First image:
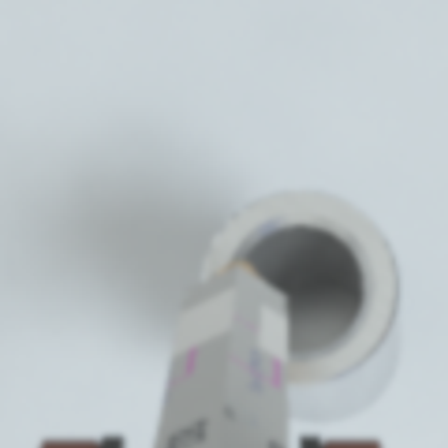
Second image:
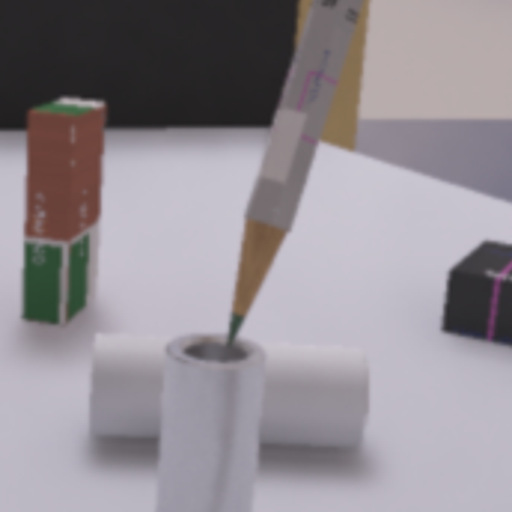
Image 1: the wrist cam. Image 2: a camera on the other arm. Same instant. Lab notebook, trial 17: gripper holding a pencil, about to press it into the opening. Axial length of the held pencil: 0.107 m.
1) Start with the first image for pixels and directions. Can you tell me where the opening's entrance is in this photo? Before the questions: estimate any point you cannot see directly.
[299, 287]

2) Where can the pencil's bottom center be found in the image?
[239, 263]

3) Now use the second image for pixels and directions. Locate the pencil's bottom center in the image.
[229, 344]

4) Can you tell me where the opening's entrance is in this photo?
[216, 349]

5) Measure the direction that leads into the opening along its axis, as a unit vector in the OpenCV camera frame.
[-0.08, 0.97, 0.25]

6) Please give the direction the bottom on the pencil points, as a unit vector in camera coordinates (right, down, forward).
[-0.30, 0.95, -0.06]

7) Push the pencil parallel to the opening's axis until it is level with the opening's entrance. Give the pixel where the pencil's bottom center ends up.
[228, 359]

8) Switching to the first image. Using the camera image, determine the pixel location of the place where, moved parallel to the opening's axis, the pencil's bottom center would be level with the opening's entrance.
[241, 268]

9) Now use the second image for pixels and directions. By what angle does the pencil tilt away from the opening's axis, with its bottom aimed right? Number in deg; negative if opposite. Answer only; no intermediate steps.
-13

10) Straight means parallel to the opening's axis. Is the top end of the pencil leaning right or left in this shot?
Right.

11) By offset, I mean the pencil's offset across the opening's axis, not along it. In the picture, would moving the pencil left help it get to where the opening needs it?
Yes

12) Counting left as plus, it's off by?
-2.6 mm

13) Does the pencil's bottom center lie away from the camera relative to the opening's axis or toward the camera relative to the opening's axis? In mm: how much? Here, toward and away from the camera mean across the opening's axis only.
toward, 6.0 mm

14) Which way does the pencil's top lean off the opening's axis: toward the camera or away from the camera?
away

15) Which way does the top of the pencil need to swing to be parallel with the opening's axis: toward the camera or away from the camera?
toward
